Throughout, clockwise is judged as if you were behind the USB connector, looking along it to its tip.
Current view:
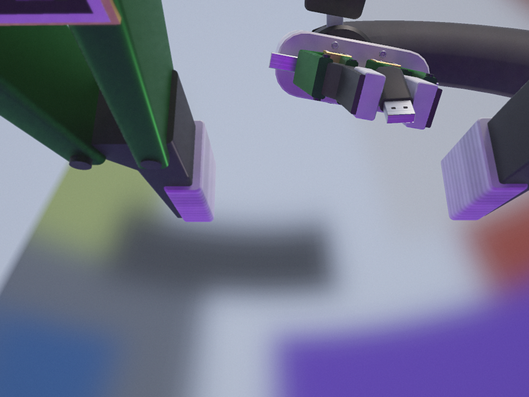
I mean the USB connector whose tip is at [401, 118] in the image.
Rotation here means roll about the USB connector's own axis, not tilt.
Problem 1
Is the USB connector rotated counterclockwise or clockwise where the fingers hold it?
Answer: Clockwise
